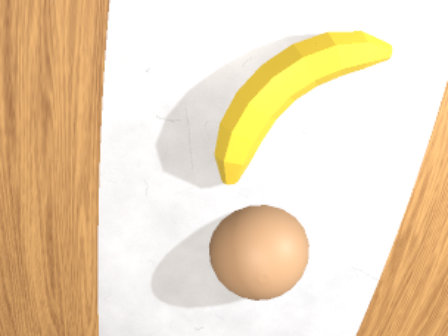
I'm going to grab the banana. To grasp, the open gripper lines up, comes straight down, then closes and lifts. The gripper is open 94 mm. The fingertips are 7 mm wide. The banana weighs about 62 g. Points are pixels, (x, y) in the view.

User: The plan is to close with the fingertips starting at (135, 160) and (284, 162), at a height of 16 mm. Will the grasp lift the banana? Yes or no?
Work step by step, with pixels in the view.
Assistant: Way in: clear.
The fingers overlap it by 6 mm from their tips.
They meet a corner or a slope.
That's too steep for friction to hold.
Answer: No
